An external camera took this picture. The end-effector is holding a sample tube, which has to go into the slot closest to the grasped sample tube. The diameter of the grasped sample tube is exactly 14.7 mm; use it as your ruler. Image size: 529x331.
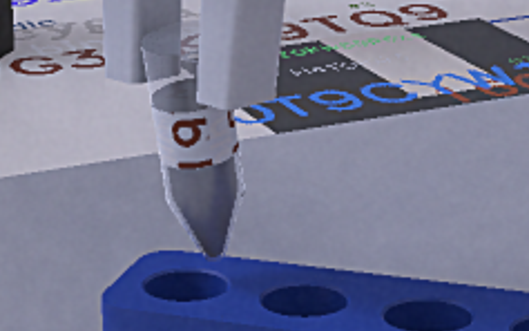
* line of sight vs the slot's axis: 68°

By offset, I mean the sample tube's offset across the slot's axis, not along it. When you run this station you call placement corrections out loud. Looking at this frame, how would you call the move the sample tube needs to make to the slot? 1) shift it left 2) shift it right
1

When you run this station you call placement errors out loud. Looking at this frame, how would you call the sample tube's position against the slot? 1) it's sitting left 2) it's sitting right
2

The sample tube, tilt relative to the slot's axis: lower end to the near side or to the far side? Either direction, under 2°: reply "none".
far side

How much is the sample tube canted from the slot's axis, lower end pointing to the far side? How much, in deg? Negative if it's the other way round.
7
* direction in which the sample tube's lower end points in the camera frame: [0.18, 0.83, 0.53]
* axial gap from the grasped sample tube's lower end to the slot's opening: 4.9 mm
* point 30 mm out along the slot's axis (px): (183, 133)
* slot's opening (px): (186, 284)
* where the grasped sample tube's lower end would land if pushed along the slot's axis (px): (215, 280)
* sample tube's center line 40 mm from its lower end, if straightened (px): (213, 51)
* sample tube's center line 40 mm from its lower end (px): (185, 63)
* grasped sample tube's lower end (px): (215, 256)
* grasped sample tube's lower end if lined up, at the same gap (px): (185, 260)
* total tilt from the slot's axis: 10°
